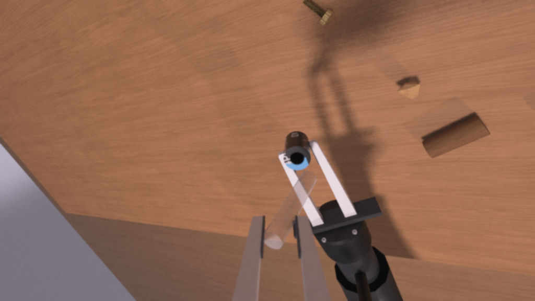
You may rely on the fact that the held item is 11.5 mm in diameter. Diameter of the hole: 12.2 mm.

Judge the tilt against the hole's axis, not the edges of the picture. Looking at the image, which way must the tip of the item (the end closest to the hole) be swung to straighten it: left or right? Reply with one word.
left
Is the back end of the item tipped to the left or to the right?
left
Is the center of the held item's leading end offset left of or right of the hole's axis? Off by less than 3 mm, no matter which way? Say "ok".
right
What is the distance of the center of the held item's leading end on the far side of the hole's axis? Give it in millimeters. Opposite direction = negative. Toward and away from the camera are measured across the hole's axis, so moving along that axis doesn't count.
0
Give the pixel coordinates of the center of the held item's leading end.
x=309, y=176
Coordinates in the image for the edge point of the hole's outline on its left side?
x=289, y=158
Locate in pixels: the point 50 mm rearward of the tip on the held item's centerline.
x=283, y=222
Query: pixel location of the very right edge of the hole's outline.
x=304, y=158
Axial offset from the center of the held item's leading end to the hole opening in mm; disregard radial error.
30 mm
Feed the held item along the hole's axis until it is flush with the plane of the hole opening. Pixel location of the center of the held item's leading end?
x=307, y=157
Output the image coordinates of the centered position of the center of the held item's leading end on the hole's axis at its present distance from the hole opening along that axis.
x=297, y=177
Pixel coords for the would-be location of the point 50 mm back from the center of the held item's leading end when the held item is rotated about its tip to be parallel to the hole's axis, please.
x=314, y=225
